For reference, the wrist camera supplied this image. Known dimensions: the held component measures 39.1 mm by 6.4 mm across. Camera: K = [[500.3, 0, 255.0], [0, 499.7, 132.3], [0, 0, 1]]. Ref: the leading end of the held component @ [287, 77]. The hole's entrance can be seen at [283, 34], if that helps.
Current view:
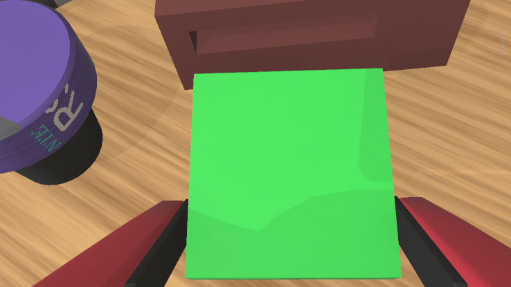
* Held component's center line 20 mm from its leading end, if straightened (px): [294, 160]
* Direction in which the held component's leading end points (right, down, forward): [0.00, -0.95, 0.32]
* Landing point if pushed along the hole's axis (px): [284, 39]
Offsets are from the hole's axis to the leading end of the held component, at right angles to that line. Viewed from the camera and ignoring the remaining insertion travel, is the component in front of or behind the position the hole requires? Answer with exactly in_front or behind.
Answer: behind
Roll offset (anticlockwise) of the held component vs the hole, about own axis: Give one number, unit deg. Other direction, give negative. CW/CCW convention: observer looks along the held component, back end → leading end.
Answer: -1.9
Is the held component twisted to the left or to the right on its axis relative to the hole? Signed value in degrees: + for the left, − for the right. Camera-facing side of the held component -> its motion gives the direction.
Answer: -1.9
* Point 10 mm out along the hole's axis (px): [286, 70]
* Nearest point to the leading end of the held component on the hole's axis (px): [286, 72]
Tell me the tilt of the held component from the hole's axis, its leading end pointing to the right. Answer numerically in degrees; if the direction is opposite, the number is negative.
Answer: 3.2
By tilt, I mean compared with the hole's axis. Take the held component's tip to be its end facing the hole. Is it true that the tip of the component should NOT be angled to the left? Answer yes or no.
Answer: no
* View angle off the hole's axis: 49.6 deg
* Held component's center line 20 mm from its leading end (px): [289, 167]
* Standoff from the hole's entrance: 10.4 mm
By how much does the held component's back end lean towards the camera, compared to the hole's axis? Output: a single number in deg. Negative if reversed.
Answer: -10.5
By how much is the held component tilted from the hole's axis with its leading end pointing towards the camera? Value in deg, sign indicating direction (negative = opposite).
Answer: 10.5
